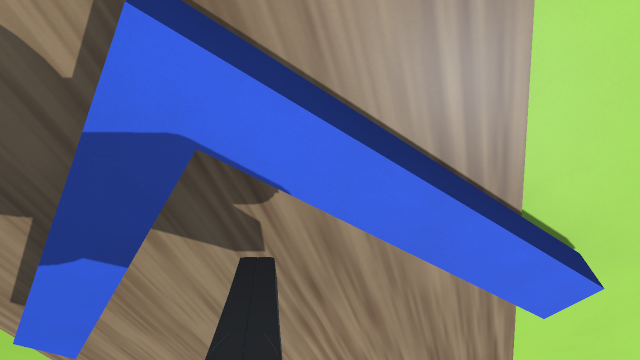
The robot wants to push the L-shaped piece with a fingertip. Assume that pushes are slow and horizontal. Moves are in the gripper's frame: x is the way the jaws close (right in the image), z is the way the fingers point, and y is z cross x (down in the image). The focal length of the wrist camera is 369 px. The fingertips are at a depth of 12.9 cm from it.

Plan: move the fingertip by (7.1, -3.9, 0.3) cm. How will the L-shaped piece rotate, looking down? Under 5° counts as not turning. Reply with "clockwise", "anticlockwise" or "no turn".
anticlockwise

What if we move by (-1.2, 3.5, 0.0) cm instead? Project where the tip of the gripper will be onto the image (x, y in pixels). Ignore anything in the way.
(238, 314)

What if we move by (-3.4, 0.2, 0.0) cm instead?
(163, 269)

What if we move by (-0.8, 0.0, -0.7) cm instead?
(233, 284)

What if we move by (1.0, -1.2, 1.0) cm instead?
(287, 224)
